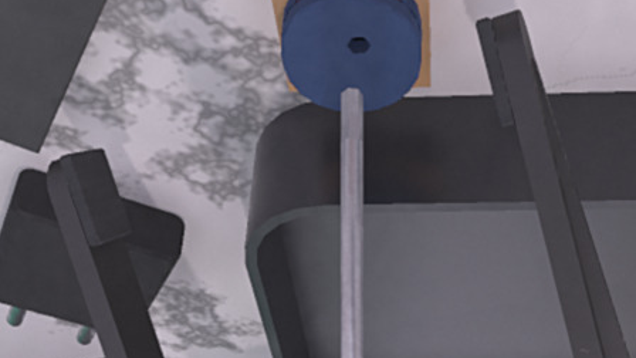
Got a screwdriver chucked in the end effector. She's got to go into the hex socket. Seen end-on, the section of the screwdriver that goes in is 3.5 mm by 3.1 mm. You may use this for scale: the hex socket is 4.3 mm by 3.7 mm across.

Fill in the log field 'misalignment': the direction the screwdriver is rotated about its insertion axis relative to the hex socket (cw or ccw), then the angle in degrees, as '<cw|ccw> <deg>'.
cw 14

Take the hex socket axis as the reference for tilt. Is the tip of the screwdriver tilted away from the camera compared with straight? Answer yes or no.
no

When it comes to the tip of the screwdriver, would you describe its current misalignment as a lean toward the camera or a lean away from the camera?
Toward

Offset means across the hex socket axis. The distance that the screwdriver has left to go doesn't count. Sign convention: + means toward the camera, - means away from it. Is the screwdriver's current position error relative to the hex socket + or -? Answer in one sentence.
The error is -.

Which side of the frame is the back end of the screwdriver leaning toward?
Right

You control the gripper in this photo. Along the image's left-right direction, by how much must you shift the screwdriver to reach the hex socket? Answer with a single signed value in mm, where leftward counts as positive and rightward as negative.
-1 mm
